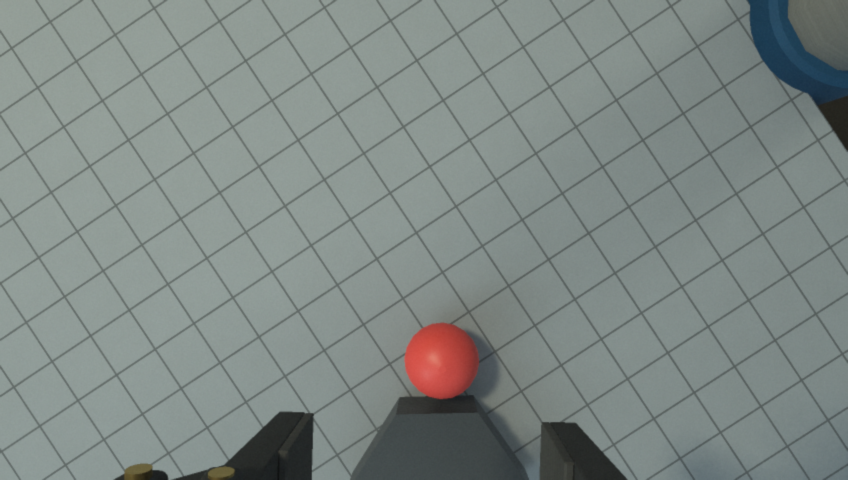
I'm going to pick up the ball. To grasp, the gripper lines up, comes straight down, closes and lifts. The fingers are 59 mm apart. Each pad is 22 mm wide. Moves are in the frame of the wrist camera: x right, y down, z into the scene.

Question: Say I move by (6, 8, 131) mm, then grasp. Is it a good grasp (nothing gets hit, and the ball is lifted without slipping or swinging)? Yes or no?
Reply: No

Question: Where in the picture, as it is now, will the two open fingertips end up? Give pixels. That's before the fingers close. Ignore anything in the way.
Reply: (377, 367) and (495, 372)

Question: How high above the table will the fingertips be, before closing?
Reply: 33 mm
